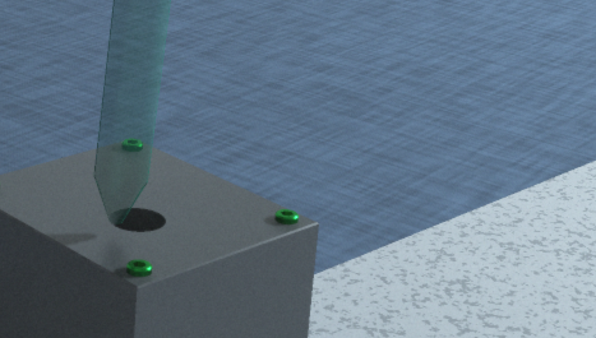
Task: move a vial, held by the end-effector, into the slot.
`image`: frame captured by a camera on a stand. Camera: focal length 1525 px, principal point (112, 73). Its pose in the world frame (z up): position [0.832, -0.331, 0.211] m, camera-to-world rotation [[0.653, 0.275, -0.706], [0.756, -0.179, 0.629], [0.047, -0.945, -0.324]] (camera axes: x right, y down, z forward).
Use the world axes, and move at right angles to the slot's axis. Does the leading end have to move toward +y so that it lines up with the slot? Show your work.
Move to the right ≈ 5.0 mm, along [0.68, 0.74, 0.00]
Move away from the viewer ≈ 8.3 mm, along [-0.74, 0.68, 0.00]
y: 5.0 × 0.74 + 8.3 × 0.68 = 9.3 mm
Answer: Yes
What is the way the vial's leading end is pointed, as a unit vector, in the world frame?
[-0.08, -0.01, -1.00]
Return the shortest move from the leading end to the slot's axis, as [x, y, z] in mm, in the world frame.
[-2.7, 9.3, 0.0]
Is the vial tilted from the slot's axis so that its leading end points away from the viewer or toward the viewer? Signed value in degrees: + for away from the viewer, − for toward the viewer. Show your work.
Leading end at (115, 221)
50 mm back along its center line: (139, 18)
If it were straight, that would be at (126, 13)
The difference has a component of 3.4 px toward the viewer
At about 1.31 px/mm, that's 3.4 / 1.31 = 2.6 mm
Its top leans asin(2.6 / 50) = 3° that way, so its leading end points away from the viewer
Answer: 3
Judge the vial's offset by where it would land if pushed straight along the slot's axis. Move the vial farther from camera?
Yes
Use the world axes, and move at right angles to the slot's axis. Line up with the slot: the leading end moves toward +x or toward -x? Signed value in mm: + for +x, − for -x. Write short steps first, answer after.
Move to the right ≈ 5.0 mm, along [0.68, 0.74, 0.00]
Move away from the viewer ≈ 8.3 mm, along [-0.74, 0.68, 0.00]
x: 5.0 × 0.68 + 8.3 × -0.74 = -2.7 mm
Answer: -2.7
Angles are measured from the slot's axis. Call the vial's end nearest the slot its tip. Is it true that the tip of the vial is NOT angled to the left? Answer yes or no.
no
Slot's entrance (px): (137, 219)
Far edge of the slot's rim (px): (137, 208)
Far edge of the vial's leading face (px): (115, 217)
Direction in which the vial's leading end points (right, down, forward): [-0.11, 0.92, 0.37]
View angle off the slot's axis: 66 degrees
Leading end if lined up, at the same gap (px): (138, 207)
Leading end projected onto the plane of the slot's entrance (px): (115, 233)
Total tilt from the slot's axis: 5 degrees
